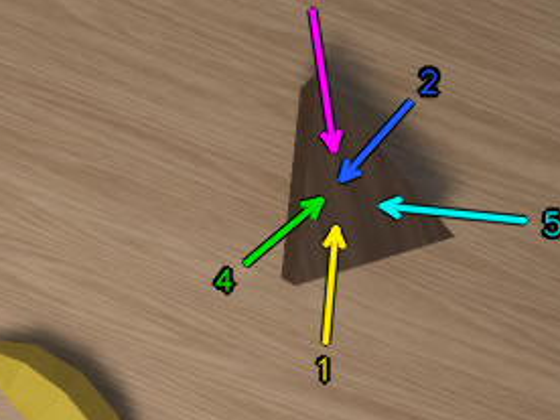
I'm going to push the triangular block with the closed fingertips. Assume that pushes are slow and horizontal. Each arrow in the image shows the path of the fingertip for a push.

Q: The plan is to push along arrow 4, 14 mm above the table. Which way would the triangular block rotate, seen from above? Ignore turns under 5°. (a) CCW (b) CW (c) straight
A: c
